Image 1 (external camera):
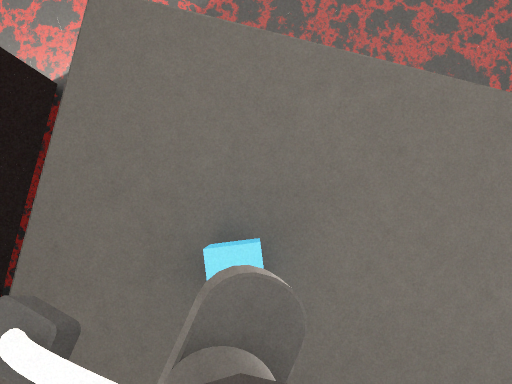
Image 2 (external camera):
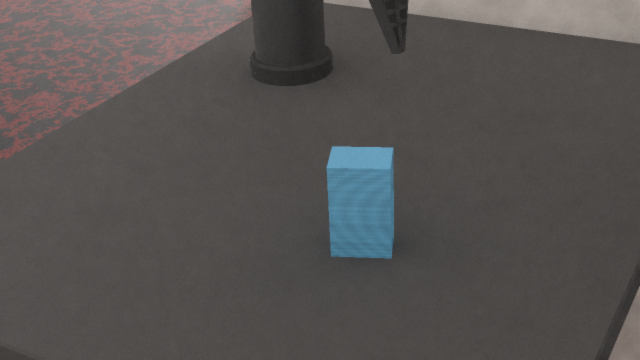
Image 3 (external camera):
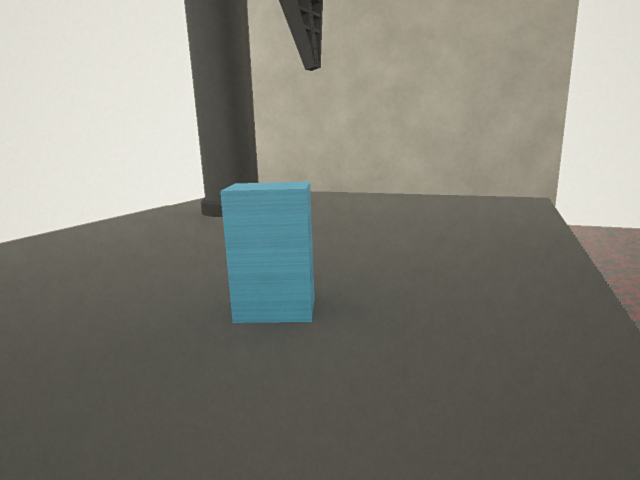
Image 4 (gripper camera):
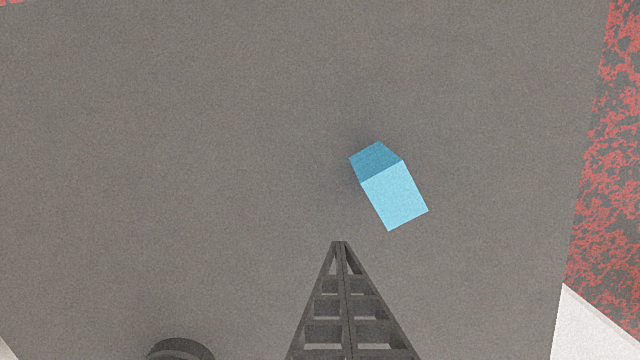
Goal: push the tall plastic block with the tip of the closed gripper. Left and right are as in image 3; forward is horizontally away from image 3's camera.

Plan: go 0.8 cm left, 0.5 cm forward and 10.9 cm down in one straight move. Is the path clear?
Yes
